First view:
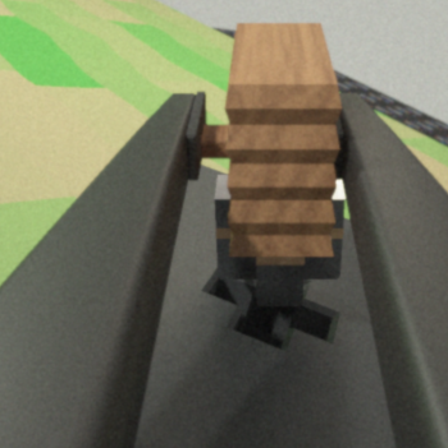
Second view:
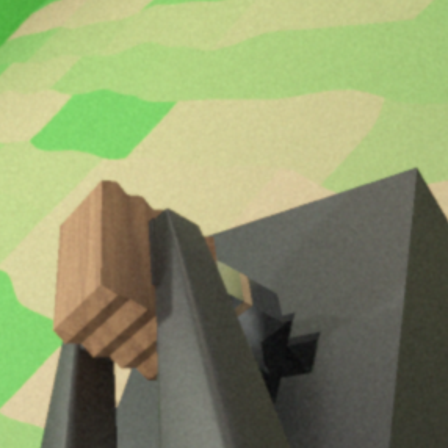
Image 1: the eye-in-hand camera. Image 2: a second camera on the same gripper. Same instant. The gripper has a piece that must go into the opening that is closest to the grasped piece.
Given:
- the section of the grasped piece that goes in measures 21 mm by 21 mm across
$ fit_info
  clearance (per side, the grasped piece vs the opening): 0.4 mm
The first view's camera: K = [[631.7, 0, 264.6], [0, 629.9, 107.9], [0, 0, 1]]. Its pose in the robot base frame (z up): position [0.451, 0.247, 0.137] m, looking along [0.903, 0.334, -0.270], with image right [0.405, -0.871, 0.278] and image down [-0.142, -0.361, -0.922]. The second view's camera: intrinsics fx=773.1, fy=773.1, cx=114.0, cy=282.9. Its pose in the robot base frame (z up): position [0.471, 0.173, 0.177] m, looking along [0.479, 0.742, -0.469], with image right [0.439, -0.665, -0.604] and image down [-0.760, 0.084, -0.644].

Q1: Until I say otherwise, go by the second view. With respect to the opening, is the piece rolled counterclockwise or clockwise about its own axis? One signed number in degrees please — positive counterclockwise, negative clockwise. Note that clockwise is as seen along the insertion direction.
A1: +15

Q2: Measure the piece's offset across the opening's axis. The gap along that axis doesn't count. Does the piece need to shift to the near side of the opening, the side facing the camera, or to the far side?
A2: near

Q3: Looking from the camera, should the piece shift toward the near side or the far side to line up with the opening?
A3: Near side

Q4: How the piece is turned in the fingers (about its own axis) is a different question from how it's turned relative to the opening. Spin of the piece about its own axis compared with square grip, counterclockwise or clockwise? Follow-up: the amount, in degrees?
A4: 0°

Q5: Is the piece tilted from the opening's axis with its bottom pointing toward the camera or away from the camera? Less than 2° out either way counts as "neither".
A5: neither

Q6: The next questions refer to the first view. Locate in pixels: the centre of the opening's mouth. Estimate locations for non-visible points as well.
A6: (272, 301)

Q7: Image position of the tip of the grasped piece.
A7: (278, 266)

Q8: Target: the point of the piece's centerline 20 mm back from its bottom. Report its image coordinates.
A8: (279, 168)

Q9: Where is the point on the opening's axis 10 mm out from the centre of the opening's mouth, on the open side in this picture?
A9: (288, 253)

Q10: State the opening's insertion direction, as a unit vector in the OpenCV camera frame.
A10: [-0.28, 0.92, 0.27]

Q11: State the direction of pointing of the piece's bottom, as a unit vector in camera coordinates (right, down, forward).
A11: [0.00, 0.91, 0.42]

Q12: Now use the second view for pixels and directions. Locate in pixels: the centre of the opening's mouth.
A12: (263, 361)

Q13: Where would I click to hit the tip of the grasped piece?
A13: (245, 337)

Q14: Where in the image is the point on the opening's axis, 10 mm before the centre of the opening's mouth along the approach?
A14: (237, 331)

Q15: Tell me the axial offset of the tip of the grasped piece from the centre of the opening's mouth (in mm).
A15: 6

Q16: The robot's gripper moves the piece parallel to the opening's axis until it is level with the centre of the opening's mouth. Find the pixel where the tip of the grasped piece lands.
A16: (260, 355)

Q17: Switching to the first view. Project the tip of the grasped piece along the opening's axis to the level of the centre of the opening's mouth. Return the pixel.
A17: (269, 294)
